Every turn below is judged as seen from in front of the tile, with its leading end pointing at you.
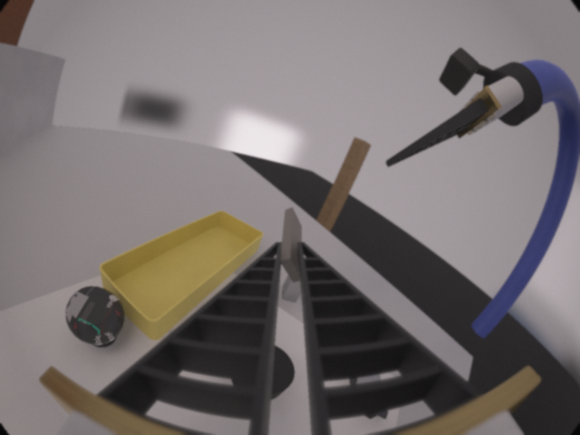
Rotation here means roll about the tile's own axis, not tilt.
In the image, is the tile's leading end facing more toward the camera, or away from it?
Away
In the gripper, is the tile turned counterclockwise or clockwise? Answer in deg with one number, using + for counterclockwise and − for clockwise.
-24
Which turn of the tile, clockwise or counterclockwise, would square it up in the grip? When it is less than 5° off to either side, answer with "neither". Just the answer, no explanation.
Counterclockwise
